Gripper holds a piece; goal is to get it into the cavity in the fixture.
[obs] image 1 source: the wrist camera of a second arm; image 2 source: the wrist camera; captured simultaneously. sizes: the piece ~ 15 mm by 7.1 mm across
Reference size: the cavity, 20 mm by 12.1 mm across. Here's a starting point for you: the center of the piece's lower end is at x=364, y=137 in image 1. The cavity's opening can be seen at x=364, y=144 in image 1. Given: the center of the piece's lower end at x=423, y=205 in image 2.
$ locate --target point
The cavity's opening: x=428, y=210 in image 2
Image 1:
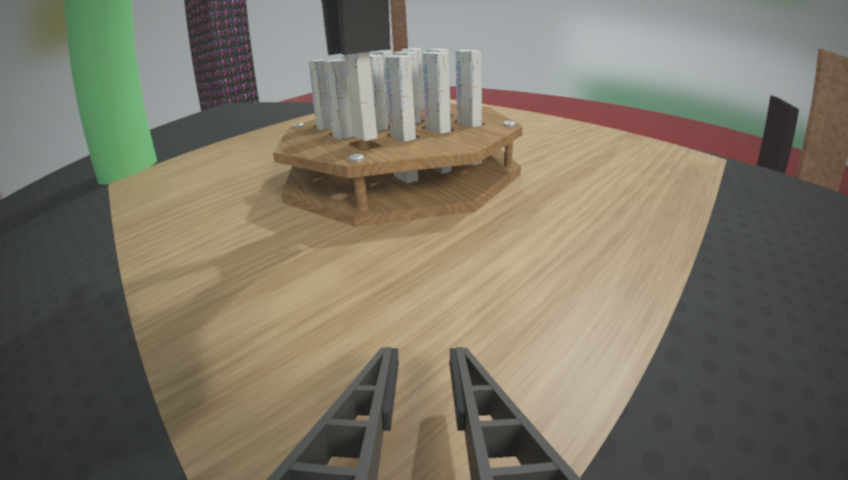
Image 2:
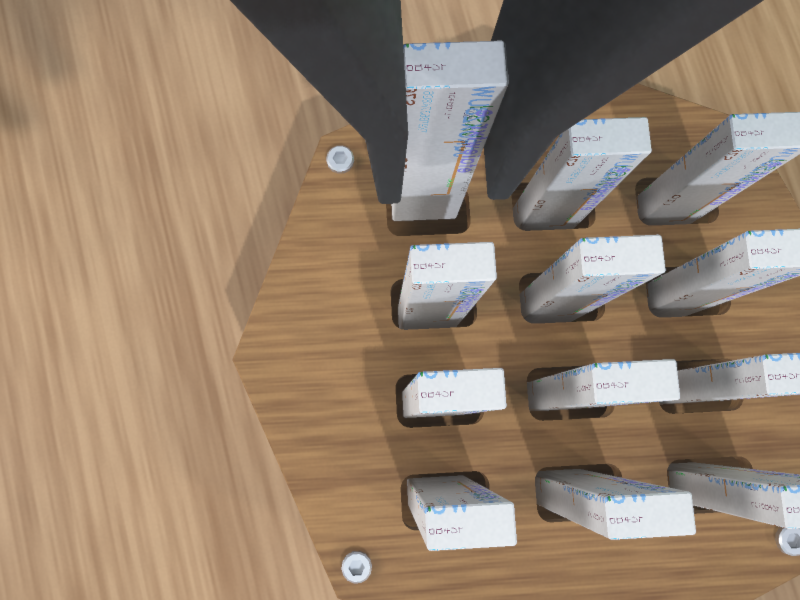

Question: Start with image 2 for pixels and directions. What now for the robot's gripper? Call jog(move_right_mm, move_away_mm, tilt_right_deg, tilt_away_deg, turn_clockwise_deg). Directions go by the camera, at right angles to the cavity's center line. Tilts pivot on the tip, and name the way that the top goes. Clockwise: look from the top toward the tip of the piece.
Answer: jog(1.3, 0.4, 0, 0, 0)
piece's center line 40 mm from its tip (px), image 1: x=356, y=57
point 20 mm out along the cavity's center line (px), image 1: x=360, y=106
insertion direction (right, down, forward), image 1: [0.05, 0.86, 0.51]
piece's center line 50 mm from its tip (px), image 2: x=444, y=114
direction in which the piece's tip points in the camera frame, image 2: [-0.04, 0.17, 0.98]
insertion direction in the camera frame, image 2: [-0.04, 0.17, 0.98]
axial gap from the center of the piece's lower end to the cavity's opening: 4.3 mm
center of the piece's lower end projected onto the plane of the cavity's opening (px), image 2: x=422, y=210
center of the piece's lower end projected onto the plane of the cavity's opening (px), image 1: x=365, y=145
